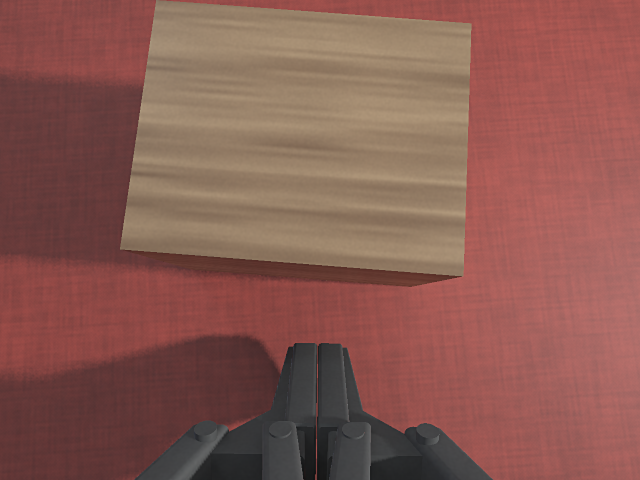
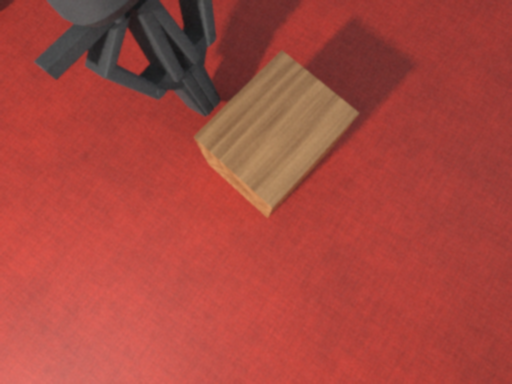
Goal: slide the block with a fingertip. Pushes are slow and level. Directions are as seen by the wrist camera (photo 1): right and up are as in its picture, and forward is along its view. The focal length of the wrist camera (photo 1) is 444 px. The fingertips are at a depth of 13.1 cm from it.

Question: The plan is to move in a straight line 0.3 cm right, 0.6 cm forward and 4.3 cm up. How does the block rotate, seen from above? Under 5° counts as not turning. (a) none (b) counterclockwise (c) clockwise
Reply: b

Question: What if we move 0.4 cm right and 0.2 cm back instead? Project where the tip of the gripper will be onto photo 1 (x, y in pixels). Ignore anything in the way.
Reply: (331, 380)
